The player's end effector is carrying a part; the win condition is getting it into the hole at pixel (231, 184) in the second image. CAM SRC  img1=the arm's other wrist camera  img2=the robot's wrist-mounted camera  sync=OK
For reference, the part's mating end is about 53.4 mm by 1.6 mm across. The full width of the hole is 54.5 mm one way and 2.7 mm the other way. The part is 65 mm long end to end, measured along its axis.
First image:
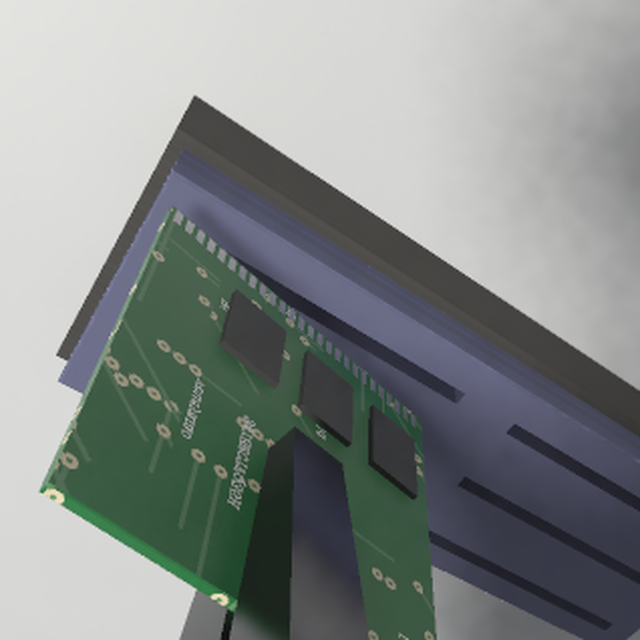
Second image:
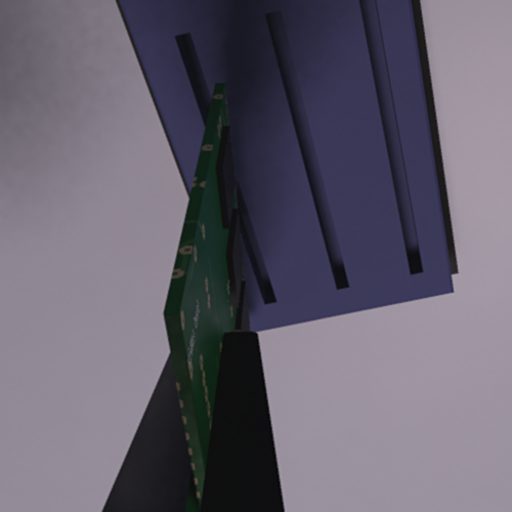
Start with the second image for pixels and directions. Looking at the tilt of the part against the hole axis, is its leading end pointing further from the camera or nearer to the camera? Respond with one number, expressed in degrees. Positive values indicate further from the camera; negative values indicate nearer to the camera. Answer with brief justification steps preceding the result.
Leading end at [236, 229]
20 mm back along its center line: [228, 290]
If it were straight, that would be at [228, 290]
The difference has a component of 0.1 px nearer to the camera
At about 5.14 px/mm, that's 0.1 / 5.14 = 0.0 mm
Its rear end leans asin(0.0 / 20) = 0° that way
So: 0

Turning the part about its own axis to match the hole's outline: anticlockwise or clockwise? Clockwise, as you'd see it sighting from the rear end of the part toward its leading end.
Anticlockwise

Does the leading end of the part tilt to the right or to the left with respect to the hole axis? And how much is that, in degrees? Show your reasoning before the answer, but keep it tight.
Leading end at [236, 229]
20 mm back along its center line: [228, 290]
If it were straight, that would be at [228, 290]
The difference has a component of 0.4 px to the right
At about 6.23 px/mm, that's 0.4 / 6.23 = 0.1 mm
Its rear end leans asin(0.1 / 20) = 0° that way
So: 0 degrees

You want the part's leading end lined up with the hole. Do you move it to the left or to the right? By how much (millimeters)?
Left, 1.9 mm

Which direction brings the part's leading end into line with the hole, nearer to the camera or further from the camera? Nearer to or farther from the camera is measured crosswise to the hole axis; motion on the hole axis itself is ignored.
Nearer
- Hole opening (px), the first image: [334, 323]
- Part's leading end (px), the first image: [304, 325]
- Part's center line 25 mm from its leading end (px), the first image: [294, 413]
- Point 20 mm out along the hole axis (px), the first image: [330, 387]
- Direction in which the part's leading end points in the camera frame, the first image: [-0.04, -0.63, 0.78]
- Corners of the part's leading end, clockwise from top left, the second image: [215, 86], [225, 86], [252, 343], [244, 343]
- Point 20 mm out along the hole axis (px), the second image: [223, 239]
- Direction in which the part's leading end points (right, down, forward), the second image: [-0.04, -0.63, 0.78]
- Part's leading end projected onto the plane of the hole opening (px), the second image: [238, 211]
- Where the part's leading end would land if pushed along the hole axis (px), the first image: [307, 304]
